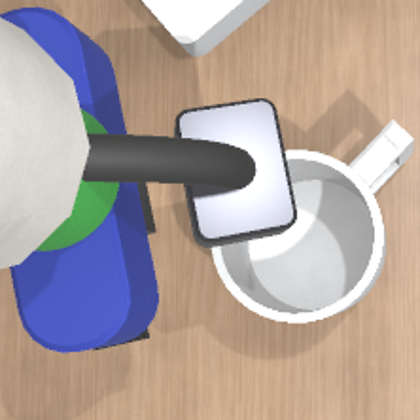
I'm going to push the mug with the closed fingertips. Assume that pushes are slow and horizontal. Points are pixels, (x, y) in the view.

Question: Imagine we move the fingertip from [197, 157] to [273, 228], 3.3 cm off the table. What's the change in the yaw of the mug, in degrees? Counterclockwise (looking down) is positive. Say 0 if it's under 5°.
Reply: 39
